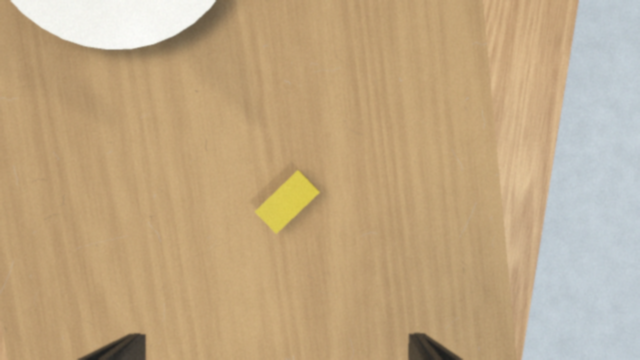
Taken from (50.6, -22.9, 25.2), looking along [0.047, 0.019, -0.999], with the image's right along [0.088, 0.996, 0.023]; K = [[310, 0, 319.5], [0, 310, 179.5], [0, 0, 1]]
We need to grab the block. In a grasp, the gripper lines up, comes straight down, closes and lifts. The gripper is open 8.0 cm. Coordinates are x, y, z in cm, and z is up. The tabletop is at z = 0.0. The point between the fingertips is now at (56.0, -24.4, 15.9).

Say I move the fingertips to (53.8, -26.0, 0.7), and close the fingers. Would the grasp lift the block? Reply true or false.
true

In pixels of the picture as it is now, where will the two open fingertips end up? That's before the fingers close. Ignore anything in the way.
(226, 209) and (328, 210)
